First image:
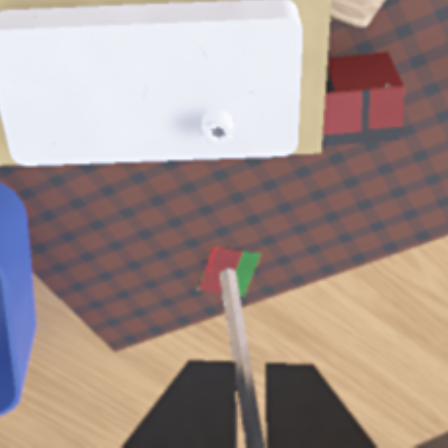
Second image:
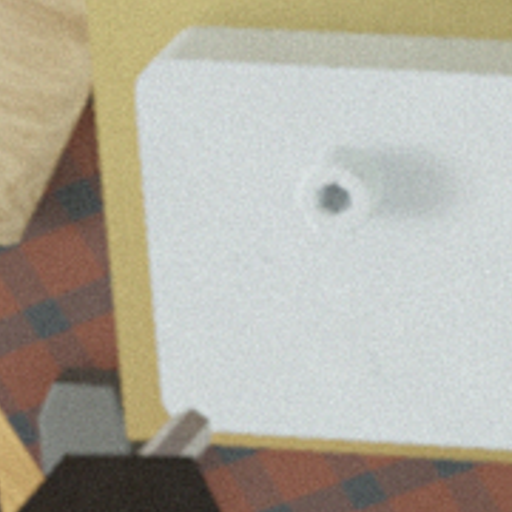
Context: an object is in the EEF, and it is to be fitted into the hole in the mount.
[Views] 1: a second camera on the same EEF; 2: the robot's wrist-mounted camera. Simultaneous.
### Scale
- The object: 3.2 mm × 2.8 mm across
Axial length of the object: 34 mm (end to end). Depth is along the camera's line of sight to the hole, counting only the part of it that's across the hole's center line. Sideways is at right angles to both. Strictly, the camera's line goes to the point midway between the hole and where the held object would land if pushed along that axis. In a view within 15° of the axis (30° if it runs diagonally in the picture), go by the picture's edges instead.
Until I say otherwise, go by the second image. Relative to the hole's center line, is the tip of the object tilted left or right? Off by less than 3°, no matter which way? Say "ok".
Right

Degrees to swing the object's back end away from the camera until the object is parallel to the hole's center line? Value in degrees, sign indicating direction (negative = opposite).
1
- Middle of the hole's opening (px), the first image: (217, 133)
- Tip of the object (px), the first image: (227, 273)
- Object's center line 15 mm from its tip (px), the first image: (240, 357)
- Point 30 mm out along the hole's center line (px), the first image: (223, 241)
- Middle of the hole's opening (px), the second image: (334, 200)
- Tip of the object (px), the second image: (193, 425)
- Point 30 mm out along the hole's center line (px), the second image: (229, 387)
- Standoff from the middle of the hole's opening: 0.0362 m
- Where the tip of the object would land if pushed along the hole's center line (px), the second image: (329, 191)
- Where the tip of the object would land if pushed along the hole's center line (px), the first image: (219, 136)

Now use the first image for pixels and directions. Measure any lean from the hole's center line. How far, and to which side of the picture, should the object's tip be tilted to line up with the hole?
5° to the right

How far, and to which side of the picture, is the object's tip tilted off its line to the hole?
5° to the left
